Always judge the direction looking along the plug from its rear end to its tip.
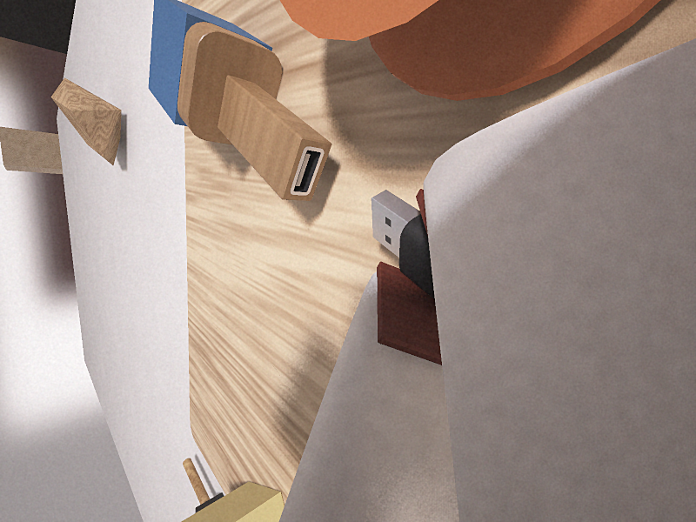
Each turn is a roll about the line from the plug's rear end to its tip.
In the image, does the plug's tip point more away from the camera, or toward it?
away
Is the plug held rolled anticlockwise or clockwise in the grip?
anticlockwise
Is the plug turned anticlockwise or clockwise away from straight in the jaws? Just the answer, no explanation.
anticlockwise
